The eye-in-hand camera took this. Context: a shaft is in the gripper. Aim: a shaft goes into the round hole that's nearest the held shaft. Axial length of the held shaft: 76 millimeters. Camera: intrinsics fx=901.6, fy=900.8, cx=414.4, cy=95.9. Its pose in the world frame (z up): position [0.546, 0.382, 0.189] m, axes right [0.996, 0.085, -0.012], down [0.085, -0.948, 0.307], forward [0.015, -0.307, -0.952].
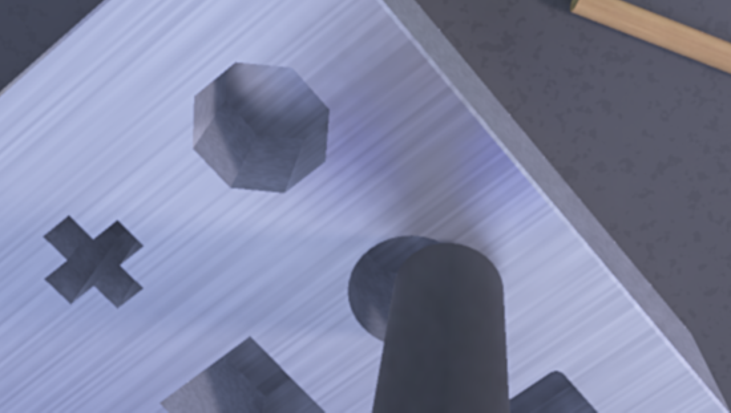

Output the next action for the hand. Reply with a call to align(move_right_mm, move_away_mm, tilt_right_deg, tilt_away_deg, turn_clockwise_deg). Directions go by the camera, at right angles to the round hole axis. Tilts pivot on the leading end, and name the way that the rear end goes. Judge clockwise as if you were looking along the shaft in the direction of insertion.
align(-7.3, 0.5, 3, -1, 0)
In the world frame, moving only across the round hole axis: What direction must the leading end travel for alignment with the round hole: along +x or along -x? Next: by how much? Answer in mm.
-x, 7.2 mm
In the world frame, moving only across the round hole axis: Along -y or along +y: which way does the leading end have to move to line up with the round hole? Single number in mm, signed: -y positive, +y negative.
1.2
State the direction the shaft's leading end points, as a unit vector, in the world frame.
[0.05, 0.01, -1.00]
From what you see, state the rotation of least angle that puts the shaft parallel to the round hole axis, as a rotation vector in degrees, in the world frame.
[-1, 3, 0]
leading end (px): (448, 292)
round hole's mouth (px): (411, 292)
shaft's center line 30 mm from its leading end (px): (442, 387)
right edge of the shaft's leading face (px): (504, 293)
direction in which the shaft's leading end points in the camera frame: [0.07, -0.32, 0.95]
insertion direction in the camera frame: [0.01, -0.31, 0.95]
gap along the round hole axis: 0.8 mm
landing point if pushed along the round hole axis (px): (448, 290)
